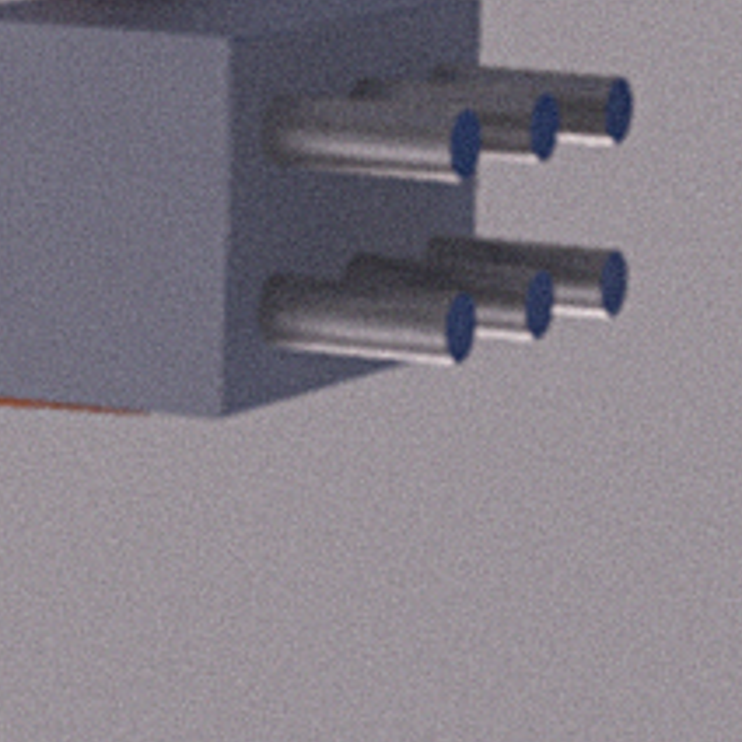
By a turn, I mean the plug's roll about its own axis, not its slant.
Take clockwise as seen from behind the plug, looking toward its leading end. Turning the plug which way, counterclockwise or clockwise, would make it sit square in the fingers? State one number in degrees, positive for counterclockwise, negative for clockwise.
8
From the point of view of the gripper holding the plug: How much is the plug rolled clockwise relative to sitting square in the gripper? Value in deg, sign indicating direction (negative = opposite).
8
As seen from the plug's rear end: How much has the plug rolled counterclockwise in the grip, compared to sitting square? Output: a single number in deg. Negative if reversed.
-8
